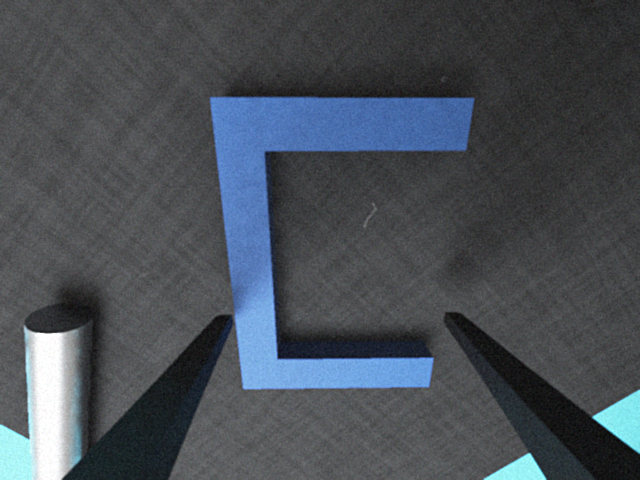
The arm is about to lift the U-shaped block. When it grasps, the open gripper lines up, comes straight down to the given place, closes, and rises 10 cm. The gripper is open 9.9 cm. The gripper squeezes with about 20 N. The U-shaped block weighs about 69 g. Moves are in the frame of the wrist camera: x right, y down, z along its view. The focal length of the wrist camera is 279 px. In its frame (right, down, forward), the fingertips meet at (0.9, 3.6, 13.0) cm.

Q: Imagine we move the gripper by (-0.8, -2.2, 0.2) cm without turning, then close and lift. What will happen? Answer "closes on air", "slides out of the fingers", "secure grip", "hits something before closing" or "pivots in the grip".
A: secure grip

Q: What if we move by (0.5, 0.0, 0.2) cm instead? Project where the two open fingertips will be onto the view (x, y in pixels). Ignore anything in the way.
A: (244, 317) and (451, 315)

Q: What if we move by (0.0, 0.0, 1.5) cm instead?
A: (241, 310) and (431, 308)
